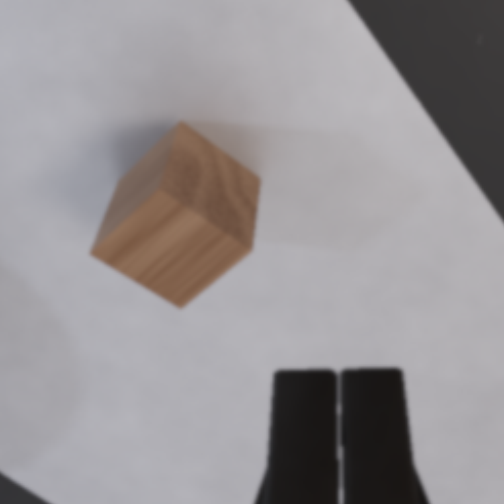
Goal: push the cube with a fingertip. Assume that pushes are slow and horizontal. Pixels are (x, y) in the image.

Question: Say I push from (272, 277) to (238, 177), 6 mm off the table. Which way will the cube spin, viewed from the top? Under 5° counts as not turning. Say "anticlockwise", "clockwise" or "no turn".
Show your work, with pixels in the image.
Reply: In the image, it goes mostly up.
The center of mass is at (180, 213). Projected to the push's height, it's at (186, 190).
The push's line passes right of the center of mass.
Pushing up, right of the center of mass, turns it counterclockwise.
Answer: anticlockwise
